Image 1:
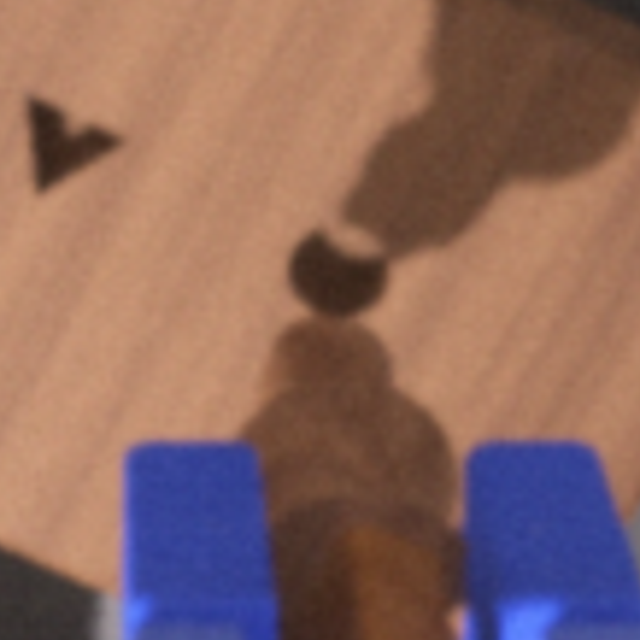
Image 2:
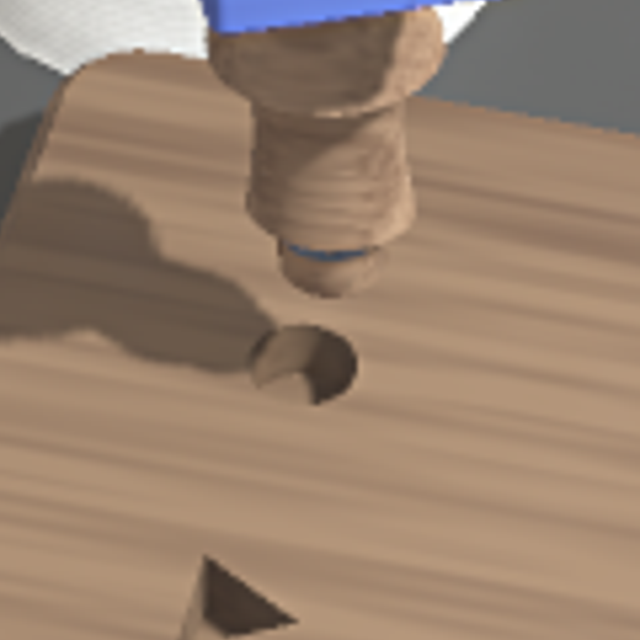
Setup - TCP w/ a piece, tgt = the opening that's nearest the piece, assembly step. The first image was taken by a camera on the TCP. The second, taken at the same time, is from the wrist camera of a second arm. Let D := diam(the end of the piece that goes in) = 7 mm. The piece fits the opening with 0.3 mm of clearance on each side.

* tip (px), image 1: x=318, y=357
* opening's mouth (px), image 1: x=338, y=272
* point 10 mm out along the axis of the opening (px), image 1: x=336, y=334
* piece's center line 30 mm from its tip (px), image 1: x=357, y=582
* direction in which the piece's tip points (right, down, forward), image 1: [0.00, -0.32, 0.95]
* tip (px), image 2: x=332, y=264
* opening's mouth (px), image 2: x=302, y=364
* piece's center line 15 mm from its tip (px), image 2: x=326, y=77
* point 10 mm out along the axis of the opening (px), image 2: x=302, y=258
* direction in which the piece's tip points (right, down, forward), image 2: [-0.02, 0.62, 0.78]
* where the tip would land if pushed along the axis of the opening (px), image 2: x=331, y=373
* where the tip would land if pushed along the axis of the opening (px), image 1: x=321, y=293
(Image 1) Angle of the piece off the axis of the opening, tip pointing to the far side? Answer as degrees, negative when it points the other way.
0.7
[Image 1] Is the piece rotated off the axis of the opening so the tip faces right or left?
left
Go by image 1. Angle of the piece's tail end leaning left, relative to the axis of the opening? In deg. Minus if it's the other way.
-5.5
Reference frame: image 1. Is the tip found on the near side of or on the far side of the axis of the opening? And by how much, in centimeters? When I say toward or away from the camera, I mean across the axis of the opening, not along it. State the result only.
far side, 0.2 cm
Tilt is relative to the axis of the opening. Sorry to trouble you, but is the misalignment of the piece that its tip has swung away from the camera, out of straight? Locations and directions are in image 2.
No
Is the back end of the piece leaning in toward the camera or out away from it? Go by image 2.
away
